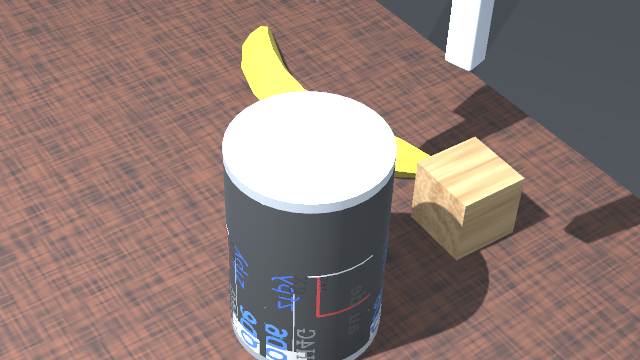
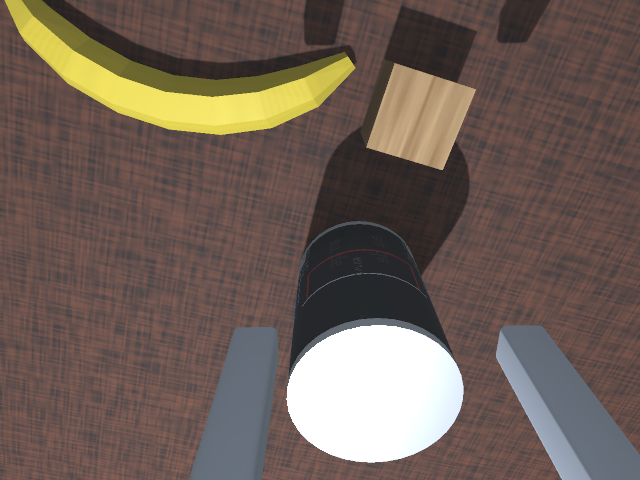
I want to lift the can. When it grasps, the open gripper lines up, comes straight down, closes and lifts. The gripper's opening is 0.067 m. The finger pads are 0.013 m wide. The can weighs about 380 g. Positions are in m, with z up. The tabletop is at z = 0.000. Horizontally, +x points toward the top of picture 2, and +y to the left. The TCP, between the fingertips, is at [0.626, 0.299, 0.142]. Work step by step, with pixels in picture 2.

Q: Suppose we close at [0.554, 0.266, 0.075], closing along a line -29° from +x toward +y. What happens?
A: Open fingertips: [391, 420] and [466, 328]
Their height above the table: 0.075 m
Way in: clear.
The fingers overlap it by 0.035 m from their tips.
They meet a corner or a slope.
That's too steep for friction to hold.
Answer: It slips out as the fingers close.
